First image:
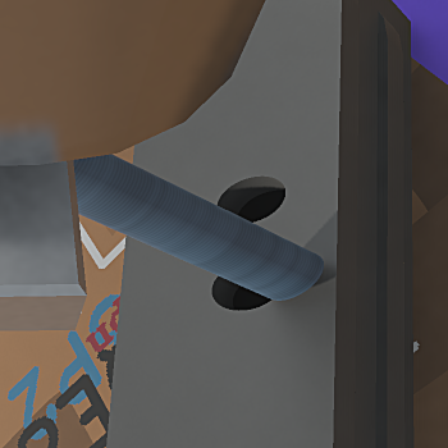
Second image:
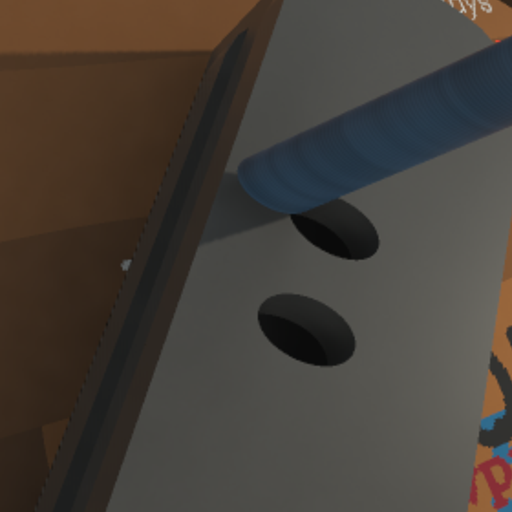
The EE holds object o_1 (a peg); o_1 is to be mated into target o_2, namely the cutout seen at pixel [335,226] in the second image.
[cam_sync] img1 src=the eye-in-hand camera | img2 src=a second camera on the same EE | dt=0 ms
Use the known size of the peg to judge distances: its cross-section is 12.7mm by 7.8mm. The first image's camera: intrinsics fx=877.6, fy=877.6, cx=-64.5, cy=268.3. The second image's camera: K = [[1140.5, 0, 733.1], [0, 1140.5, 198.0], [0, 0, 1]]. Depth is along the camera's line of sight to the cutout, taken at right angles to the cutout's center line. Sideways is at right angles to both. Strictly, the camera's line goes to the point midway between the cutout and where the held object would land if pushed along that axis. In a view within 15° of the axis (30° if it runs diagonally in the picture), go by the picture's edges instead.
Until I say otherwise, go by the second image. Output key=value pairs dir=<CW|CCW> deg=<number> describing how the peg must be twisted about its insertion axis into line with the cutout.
dir=CW deg=14
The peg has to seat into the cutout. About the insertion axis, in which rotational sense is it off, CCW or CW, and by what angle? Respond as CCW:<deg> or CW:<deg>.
CCW:14
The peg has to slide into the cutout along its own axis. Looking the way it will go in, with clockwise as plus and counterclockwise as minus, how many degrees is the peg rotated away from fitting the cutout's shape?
-14°
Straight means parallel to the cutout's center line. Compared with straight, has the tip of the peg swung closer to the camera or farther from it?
closer
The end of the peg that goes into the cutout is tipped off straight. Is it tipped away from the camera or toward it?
toward
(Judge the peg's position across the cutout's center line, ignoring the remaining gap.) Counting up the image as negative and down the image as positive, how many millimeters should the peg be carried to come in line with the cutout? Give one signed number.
+9.5 mm
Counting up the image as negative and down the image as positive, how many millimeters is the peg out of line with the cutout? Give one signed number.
-9.5 mm
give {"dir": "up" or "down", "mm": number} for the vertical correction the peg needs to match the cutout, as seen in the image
{"dir": "down", "mm": 9.5}
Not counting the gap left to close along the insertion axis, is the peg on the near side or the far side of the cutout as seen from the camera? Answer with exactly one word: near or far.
near
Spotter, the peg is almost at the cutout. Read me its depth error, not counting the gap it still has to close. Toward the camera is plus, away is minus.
+4.7 mm
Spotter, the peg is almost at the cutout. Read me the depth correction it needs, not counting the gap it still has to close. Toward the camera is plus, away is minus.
-4.7 mm
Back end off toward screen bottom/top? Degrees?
Toward screen bottom, 12°
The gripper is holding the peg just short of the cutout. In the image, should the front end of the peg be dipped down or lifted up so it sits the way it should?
down
